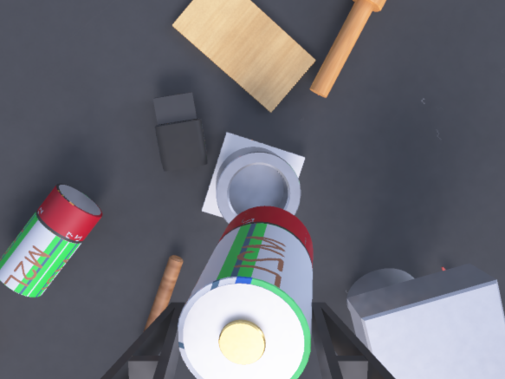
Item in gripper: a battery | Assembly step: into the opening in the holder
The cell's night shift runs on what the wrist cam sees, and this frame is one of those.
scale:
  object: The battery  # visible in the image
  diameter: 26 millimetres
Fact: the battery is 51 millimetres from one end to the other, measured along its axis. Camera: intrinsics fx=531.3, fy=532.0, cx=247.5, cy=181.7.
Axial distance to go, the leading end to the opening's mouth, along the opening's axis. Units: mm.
Can't tell exactly when looking along the axis: about 70 to 95 mm. A look from the side would help.
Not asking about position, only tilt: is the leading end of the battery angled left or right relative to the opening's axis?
Right
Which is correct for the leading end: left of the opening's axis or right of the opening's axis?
Left
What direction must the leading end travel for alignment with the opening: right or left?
Right
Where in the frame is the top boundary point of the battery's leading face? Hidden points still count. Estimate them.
(266, 205)
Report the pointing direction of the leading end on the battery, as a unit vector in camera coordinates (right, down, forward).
[0.13, -0.22, 0.97]
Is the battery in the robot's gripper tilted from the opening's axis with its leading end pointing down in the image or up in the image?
Up
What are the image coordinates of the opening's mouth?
(258, 194)
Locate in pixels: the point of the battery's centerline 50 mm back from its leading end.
(242, 340)
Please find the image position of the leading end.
(266, 249)
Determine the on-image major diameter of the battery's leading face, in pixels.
92 px
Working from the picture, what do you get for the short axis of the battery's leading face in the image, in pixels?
86 px
